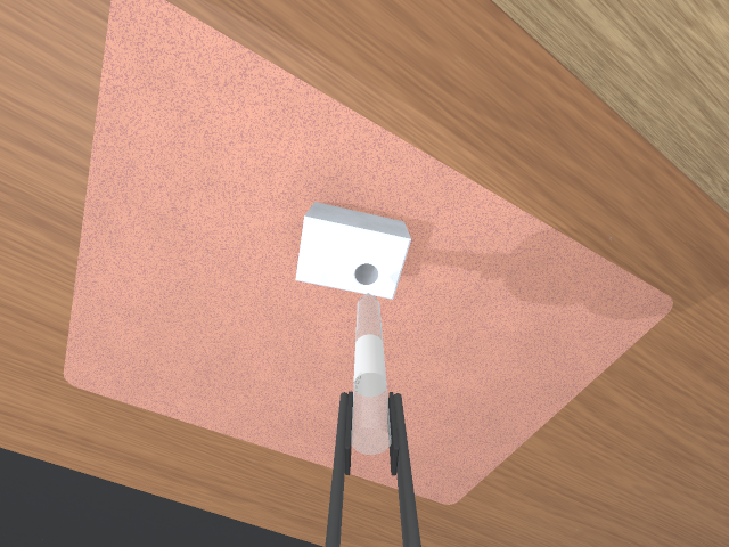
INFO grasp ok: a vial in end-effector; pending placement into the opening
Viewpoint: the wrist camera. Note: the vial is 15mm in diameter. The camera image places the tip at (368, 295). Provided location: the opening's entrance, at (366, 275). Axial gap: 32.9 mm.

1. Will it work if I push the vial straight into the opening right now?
Yes. It's lined up and straight, so guide it straight in.
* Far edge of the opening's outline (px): (366, 285)
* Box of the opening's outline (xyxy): [354, 264, 378, 285]
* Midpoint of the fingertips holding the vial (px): (370, 404)
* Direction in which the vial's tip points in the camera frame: [-0.01, -0.42, 0.91]
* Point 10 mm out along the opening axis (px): (366, 280)
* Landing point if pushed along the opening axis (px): (368, 275)
